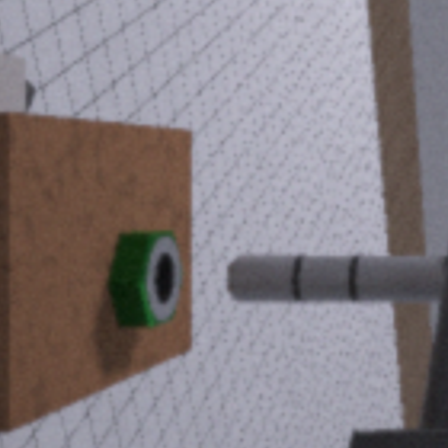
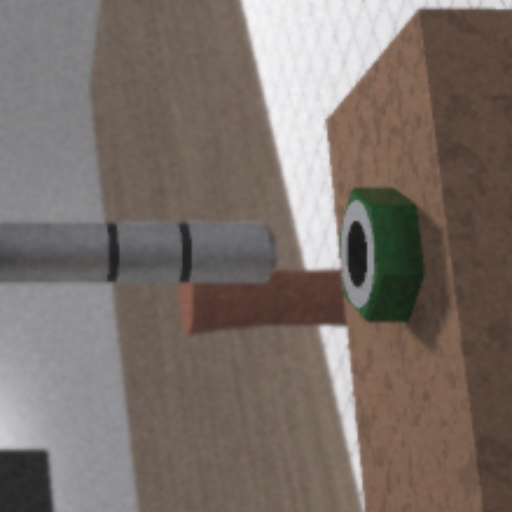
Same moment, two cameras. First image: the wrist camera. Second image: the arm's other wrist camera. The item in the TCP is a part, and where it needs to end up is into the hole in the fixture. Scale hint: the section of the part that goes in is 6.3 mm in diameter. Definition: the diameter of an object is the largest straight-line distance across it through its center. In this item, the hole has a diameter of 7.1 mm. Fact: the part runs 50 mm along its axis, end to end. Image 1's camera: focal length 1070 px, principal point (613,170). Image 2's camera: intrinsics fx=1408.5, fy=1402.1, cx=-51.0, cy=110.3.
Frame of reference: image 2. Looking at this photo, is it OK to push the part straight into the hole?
Yes. It's lined up and straight, so guide it straight in.
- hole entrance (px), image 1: (164,278)
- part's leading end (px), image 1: (231,278)
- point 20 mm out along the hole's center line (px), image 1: (312,278)
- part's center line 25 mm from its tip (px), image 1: (416,278)
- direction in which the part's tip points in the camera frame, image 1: [-1.00, 0.00, -0.02]
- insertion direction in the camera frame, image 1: [-1.00, 0.00, -0.02]
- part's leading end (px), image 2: (271,252)
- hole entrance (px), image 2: (357,254)
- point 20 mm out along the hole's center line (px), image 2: (167,253)
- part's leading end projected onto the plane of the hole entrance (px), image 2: (357,252)
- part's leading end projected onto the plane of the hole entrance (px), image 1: (164,278)
